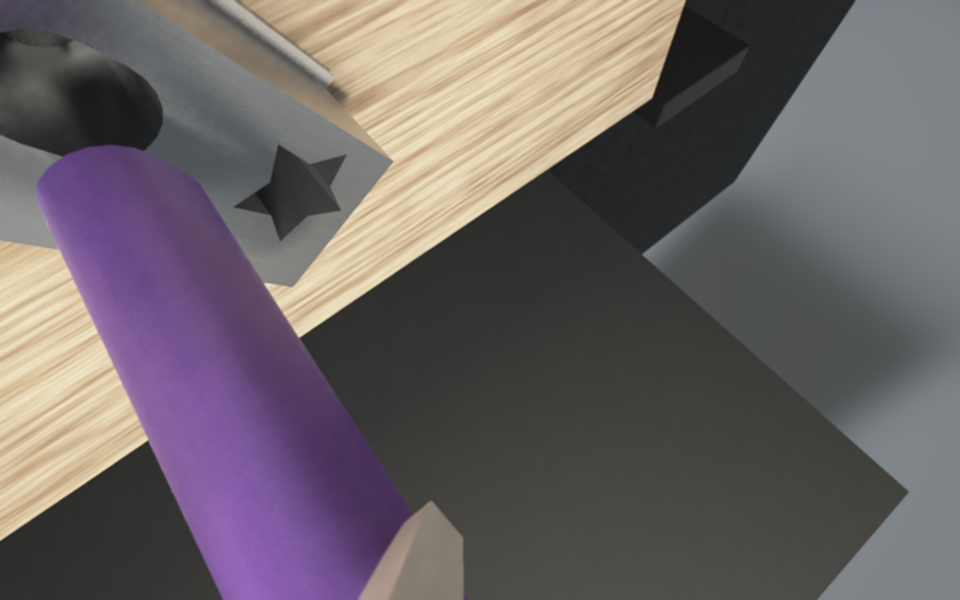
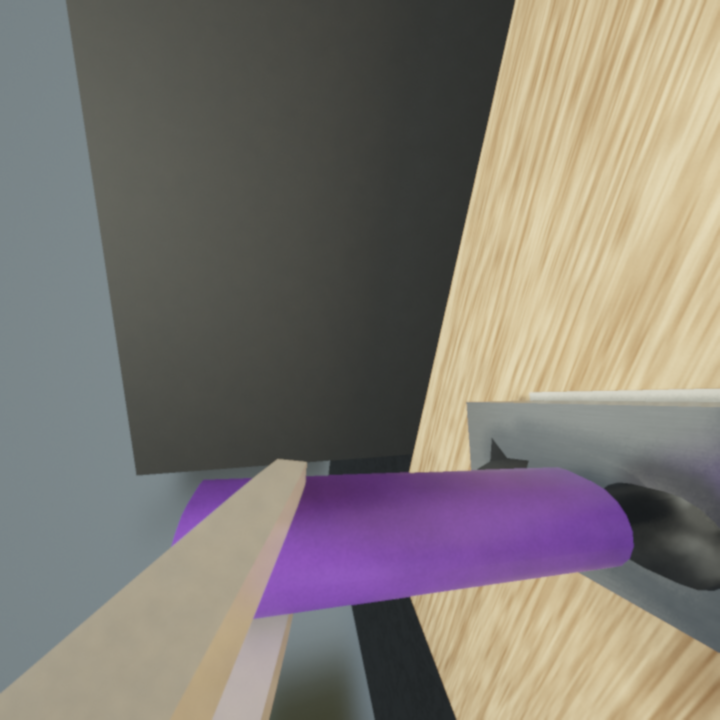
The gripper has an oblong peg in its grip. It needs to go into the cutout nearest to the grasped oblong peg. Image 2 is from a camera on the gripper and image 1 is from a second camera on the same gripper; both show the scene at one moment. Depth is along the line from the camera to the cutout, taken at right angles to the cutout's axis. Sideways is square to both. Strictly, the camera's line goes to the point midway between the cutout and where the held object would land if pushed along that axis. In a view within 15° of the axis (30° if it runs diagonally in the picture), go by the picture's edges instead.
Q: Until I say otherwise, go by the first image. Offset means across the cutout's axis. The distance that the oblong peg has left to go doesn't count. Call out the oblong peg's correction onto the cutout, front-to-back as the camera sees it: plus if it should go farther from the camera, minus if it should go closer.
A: -9.9 mm
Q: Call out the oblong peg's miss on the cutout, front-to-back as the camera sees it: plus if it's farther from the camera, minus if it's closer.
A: +9.9 mm
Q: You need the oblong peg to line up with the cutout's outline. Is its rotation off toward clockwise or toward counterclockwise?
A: It's off toward clockwise.
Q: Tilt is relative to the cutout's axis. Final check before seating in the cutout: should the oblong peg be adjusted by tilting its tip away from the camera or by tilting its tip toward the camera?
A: It should be adjusted by tilting its tip 3.6° away from the camera.
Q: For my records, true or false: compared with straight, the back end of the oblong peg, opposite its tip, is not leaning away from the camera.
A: False
